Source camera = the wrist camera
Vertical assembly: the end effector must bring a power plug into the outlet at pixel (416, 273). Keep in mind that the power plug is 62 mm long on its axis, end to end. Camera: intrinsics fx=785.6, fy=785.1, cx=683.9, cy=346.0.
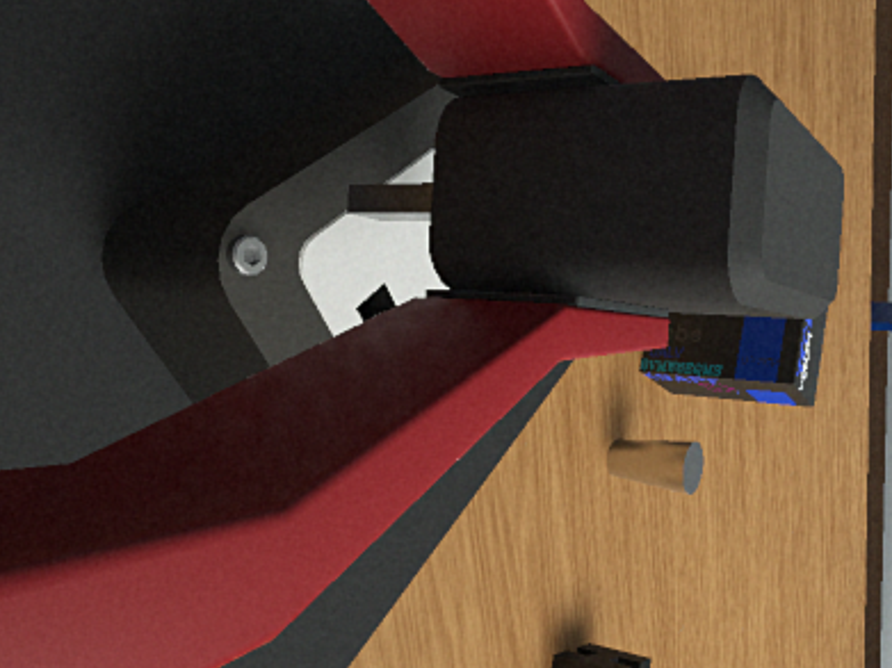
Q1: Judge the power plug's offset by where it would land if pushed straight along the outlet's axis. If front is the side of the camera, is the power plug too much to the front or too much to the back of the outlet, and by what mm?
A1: Too much to the front, 13 mm.
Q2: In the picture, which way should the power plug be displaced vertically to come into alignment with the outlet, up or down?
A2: Down
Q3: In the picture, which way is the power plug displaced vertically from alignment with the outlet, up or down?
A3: Up
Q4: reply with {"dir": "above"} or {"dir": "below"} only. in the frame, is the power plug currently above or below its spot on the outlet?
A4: {"dir": "above"}
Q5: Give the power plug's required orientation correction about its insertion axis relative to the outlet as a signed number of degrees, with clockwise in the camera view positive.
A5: -38°
